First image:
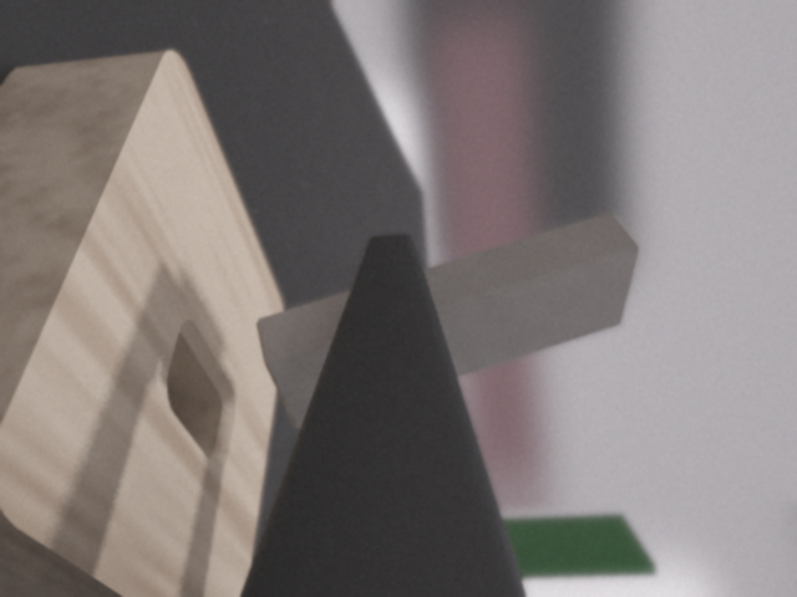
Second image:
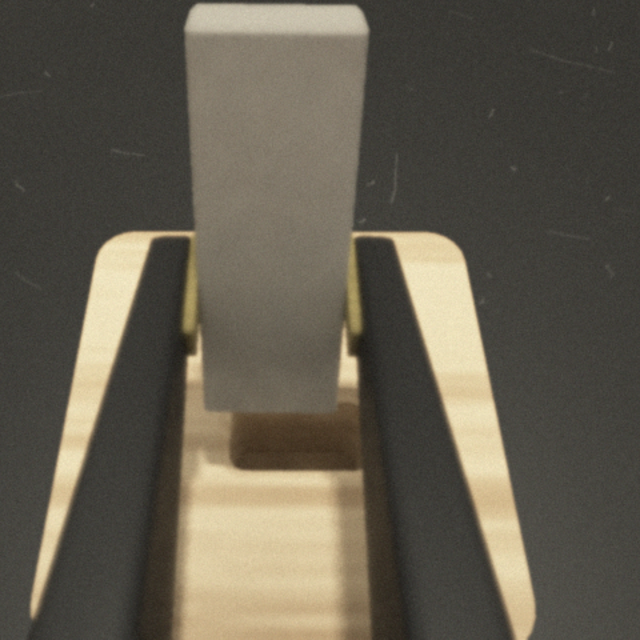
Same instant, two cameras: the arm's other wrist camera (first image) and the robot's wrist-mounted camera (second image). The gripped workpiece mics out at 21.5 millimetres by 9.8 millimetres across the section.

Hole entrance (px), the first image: (205, 397)
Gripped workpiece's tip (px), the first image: (275, 377)
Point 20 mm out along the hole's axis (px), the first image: (316, 390)
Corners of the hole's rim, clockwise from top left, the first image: (187, 323), (234, 400), (221, 464), (169, 392)
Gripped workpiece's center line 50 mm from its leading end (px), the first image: (551, 291)
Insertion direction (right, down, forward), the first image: [-0.99, 0.07, 0.10]
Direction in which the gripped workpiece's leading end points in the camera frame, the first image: [-0.95, 0.29, -0.11]
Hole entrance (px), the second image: (298, 430)
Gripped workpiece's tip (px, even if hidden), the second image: (270, 393)
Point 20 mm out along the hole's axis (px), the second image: (302, 375)
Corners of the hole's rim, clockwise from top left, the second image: (230, 396), (365, 397), (371, 466), (227, 466)
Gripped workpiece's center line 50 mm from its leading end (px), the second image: (275, 114)
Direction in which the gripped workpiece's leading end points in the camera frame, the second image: [-0.01, 0.84, 0.55]
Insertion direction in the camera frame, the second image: [0.00, 0.64, 0.77]
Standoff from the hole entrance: 14 mm
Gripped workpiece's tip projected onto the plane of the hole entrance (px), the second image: (270, 431)
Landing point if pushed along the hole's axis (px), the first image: (194, 382)

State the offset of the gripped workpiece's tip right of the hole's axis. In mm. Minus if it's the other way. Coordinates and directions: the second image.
-5

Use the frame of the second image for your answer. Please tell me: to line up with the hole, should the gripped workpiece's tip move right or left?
Right

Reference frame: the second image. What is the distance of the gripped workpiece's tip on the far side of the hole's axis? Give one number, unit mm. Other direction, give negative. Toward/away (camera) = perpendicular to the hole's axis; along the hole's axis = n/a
0

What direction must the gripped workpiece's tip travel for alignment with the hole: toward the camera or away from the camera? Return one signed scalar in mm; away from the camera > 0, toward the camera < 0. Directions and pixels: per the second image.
0

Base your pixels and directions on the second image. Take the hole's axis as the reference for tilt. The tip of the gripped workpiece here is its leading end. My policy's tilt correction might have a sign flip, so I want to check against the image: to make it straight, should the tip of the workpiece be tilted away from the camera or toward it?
The tip should be tilted away from the camera.

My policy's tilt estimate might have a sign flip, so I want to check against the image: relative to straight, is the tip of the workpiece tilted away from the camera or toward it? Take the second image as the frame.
The tip is tilted toward the camera.
